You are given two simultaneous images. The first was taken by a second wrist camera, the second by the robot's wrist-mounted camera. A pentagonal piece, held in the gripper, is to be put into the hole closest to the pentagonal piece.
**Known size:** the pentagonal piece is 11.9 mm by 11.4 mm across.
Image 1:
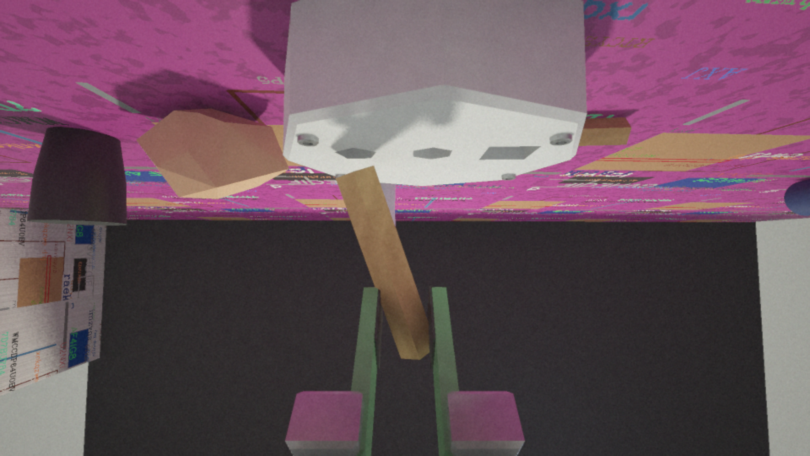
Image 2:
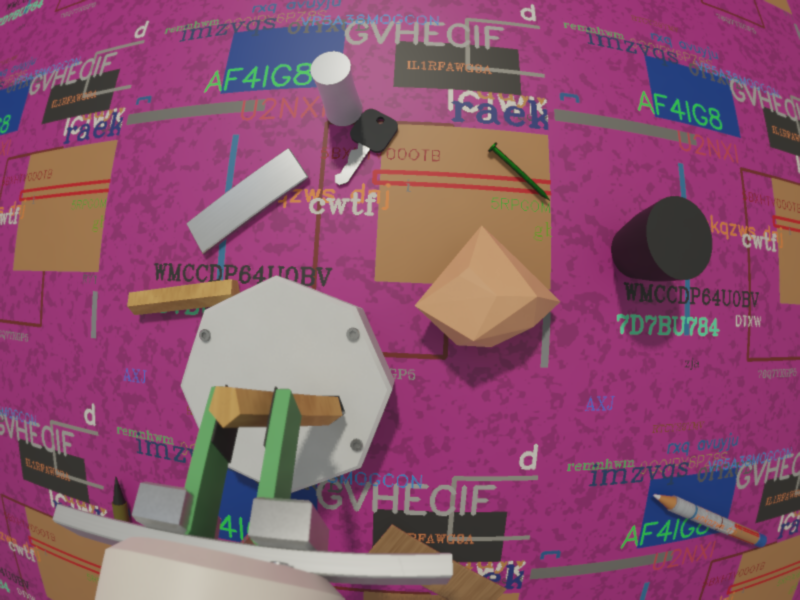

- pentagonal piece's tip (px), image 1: (355, 171)
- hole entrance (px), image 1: (356, 153)
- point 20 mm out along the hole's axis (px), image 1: (355, 220)
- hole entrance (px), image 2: (330, 408)
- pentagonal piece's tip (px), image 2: (329, 409)
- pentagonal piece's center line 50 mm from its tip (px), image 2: (246, 406)
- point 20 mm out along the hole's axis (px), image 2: (320, 419)
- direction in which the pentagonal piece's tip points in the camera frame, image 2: [0.35, 0.23, 0.91]
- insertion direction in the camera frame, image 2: [0.02, 0.04, 1.00]
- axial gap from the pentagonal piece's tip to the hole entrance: 0.0053 m
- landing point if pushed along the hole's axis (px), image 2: (331, 406)
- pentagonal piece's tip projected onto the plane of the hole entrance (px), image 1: (355, 154)

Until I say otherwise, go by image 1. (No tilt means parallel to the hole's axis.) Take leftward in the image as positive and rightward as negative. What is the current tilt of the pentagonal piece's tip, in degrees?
20°

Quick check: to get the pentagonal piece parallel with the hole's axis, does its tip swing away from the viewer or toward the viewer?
away

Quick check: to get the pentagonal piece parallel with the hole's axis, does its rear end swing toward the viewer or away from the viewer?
toward
